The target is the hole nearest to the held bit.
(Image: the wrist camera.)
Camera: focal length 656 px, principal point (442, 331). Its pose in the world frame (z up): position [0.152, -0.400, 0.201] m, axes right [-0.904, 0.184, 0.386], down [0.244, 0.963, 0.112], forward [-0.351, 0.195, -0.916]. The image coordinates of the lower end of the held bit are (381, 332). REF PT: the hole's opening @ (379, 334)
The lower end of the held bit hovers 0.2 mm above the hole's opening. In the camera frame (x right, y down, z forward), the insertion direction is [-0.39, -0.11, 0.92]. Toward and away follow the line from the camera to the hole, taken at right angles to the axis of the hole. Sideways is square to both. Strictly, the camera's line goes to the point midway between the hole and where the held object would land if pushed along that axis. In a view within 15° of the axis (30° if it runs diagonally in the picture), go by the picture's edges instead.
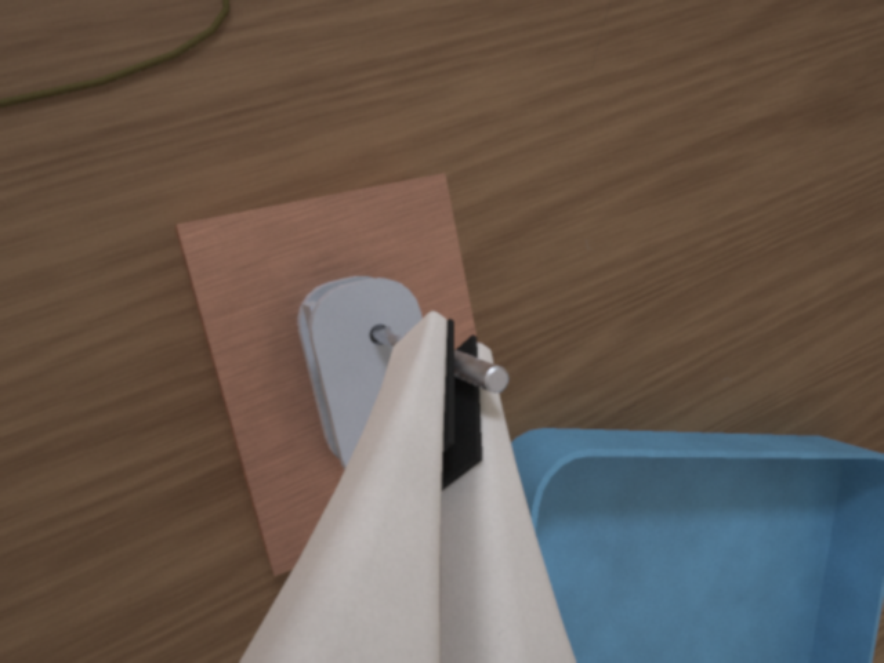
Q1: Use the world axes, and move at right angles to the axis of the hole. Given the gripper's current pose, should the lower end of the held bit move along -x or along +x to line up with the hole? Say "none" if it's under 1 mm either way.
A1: none
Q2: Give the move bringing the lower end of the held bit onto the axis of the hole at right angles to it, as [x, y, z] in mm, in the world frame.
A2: [0.4, 0.5, 0.0]
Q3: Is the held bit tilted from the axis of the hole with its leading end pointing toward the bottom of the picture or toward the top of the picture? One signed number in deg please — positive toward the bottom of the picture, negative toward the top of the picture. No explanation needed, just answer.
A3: -1
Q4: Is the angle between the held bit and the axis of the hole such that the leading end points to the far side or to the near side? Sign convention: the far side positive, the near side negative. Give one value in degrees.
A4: -2
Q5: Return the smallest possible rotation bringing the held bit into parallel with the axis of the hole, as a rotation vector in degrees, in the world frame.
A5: [2, 2, 0]
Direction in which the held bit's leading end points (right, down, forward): [-0.42, -0.14, 0.90]
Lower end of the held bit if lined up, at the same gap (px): (380, 334)
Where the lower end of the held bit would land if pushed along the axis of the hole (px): (380, 332)
